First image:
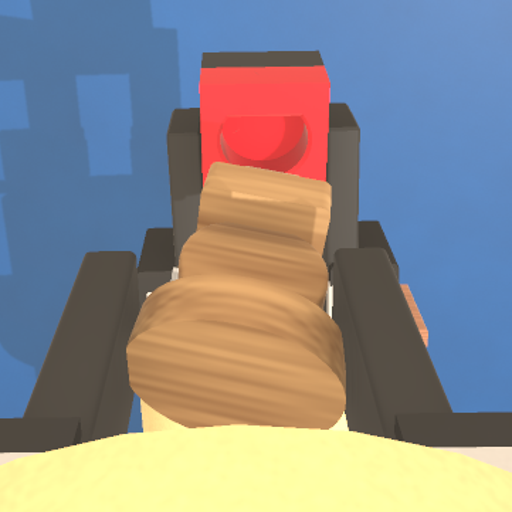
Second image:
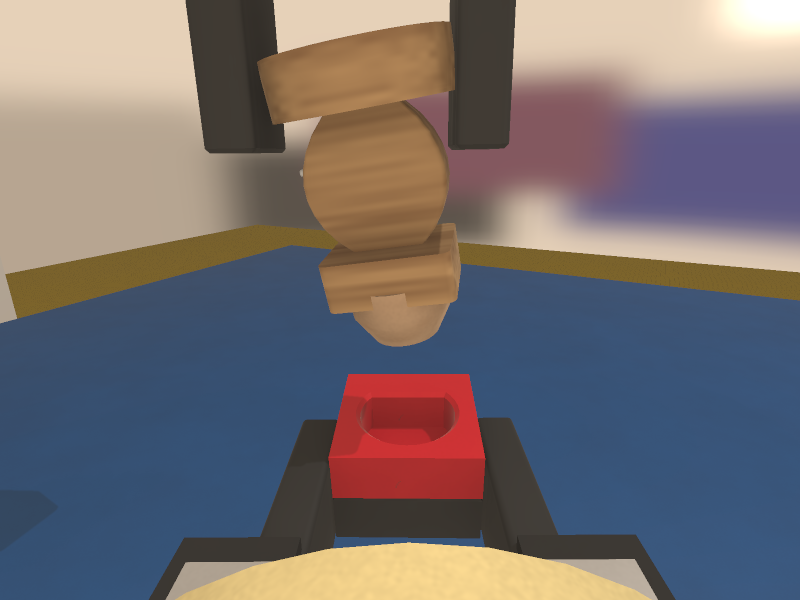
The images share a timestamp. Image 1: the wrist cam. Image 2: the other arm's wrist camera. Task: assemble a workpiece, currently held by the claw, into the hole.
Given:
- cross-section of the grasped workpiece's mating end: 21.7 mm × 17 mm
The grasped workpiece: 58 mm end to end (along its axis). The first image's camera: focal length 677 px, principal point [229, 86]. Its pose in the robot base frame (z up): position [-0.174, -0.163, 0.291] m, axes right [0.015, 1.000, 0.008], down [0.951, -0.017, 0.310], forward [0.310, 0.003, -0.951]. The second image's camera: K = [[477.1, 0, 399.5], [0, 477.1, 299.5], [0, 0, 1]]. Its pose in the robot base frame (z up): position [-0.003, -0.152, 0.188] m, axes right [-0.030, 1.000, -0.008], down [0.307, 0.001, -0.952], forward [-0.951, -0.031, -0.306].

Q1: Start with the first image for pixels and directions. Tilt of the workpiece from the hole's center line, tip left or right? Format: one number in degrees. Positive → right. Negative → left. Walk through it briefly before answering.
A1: Tip at [269, 185]
50 mm back along its center line: [238, 347]
If it were straight, that would be at [286, 346]
The difference has a component of 47.4 px left
At about 6.04 px/mm, that's 47.4 / 6.04 = 7.8 mm
Its tail end leans asin(7.8 / 50) = 9° that way, so its tip points right
Final answer: 9
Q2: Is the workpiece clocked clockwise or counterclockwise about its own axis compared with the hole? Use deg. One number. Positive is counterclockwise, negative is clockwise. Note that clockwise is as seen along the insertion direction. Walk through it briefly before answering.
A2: Across its tip, its midline runs from [238, 179] to [300, 191]
Matched to the hole, that would run from [238, 183] to [301, 187]
So it's rolled about 8° clockwise
Final answer: -8
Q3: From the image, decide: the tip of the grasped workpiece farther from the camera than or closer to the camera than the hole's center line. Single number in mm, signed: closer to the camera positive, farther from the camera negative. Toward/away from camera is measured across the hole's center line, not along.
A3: 0.0
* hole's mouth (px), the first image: [264, 141]
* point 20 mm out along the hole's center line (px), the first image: [268, 181]
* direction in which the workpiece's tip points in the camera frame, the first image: [0.15, -0.40, 0.90]
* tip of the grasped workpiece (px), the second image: [406, 329]
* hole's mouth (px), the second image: [407, 410]
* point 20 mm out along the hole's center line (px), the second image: [406, 337]
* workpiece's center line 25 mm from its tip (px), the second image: [386, 222]
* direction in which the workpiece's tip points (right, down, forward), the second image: [0.18, 0.90, 0.39]
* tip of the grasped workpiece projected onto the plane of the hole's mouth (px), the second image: [408, 410]
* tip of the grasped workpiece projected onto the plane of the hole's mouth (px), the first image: [264, 141]
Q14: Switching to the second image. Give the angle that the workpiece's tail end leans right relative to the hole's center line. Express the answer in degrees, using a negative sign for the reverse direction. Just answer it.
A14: -9
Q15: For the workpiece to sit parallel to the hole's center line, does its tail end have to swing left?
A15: no
